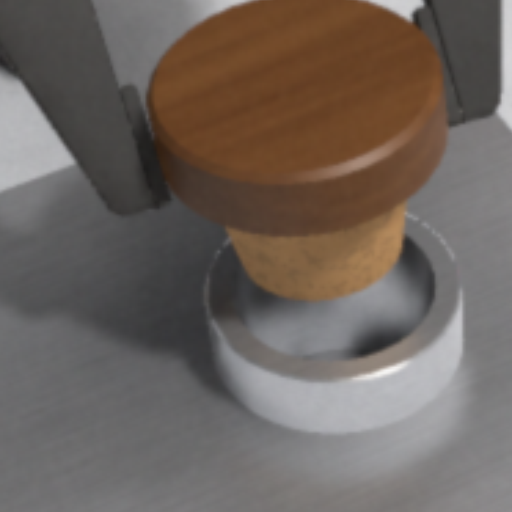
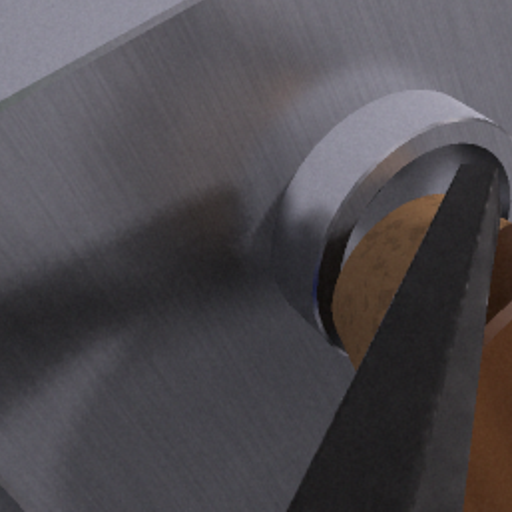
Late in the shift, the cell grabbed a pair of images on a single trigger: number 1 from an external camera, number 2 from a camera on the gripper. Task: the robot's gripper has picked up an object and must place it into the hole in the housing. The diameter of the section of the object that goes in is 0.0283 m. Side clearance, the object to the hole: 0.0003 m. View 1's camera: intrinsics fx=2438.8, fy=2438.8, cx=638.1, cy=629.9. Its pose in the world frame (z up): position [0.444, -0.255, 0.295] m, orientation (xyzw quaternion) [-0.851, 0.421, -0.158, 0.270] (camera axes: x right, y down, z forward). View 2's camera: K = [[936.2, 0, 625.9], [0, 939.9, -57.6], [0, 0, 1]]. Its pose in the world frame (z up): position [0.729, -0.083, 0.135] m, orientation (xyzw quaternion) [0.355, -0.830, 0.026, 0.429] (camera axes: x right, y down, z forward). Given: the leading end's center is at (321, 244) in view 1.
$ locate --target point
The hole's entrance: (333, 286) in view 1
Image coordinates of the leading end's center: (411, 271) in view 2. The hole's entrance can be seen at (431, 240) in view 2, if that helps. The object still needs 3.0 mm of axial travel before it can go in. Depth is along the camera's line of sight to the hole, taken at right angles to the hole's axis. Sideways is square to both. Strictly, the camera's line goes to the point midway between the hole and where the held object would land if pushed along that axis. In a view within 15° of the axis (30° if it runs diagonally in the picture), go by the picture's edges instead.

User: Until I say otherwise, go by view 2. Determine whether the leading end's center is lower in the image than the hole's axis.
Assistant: Yes
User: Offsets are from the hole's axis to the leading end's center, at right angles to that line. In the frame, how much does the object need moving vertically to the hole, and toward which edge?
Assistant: 4.8 mm, toward the top edge
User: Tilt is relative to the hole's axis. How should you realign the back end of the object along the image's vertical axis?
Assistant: Tilt it up
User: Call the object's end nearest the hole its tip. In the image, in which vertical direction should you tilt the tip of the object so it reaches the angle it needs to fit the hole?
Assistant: Down
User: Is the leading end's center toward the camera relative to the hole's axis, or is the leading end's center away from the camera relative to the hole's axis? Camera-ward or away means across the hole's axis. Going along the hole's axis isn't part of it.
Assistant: Toward
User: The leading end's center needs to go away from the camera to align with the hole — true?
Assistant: Yes
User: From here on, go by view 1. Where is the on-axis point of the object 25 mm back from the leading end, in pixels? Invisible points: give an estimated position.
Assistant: (298, 106)
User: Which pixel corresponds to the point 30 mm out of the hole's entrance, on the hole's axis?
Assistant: (320, 126)
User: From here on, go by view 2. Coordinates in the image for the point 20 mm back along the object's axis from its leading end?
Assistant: (500, 361)
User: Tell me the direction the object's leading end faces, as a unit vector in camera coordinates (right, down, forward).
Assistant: [-0.69, -0.32, 0.65]
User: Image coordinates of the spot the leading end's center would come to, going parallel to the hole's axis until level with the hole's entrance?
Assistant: (398, 260)
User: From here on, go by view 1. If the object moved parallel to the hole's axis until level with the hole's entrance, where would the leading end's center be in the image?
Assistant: (322, 259)
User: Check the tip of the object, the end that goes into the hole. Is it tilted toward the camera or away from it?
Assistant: Toward the camera
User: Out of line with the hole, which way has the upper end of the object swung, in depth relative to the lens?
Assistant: Away from the lens
